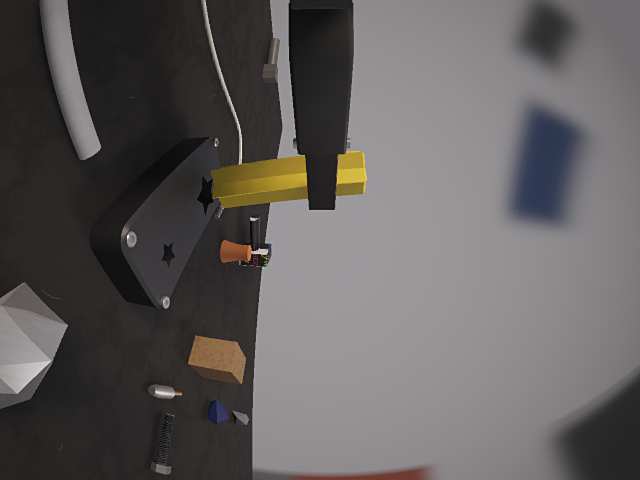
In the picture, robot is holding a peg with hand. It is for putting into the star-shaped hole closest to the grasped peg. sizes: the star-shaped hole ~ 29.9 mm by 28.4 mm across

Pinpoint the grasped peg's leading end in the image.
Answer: (218, 187)

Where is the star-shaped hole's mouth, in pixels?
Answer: (206, 194)

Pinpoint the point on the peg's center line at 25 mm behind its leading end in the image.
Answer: (251, 181)

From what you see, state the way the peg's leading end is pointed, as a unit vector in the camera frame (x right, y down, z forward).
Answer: [-0.99, 0.08, 0.06]

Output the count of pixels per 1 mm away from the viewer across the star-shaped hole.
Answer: 0.6

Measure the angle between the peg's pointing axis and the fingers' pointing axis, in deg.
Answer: 85°

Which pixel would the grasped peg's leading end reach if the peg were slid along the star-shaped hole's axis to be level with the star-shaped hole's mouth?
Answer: (204, 186)

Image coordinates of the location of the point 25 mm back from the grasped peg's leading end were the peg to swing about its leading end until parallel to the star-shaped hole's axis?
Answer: (252, 187)

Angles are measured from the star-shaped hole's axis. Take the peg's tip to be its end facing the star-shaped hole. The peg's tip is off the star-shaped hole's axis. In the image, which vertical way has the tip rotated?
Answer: Down

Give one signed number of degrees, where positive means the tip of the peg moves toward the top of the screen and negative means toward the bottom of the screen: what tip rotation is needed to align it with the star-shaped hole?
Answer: 9

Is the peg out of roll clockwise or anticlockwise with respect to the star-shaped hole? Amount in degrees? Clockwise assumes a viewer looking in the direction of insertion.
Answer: anticlockwise, 17°

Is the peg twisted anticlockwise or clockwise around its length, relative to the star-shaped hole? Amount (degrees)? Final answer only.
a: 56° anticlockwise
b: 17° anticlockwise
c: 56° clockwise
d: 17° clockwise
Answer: b

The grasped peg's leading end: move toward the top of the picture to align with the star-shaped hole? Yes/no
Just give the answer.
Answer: no

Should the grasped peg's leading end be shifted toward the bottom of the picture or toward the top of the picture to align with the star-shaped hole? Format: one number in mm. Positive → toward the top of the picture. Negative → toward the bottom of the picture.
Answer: -5.1

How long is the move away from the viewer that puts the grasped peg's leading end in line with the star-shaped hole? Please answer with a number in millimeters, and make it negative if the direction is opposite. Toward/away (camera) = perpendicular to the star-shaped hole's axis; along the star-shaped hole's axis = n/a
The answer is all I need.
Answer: 2.9

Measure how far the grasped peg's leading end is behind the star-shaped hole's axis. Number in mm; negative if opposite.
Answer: -2.9

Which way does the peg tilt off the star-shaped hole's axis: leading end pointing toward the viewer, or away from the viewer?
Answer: away

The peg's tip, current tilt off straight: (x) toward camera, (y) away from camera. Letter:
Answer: y
